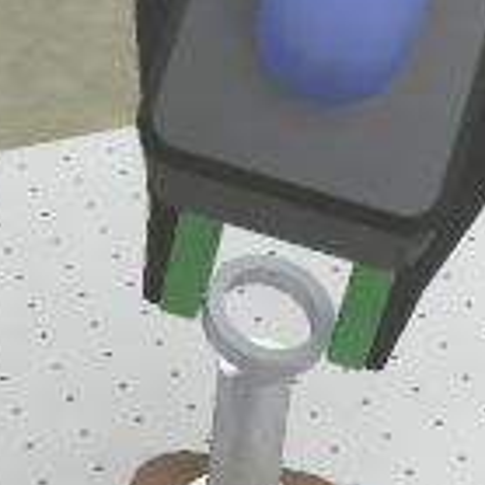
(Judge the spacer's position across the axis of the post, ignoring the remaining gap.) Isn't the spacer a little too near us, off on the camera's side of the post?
No
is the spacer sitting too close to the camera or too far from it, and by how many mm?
too far from the camera, 3 mm
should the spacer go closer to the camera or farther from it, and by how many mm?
closer to the camera, 3 mm
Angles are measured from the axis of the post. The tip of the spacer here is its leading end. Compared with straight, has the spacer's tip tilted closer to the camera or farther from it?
Farther from the camera.
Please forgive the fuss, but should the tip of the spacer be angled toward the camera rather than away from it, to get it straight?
Yes
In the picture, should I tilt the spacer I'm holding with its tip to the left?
No
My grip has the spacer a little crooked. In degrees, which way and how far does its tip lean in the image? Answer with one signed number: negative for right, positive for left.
12°
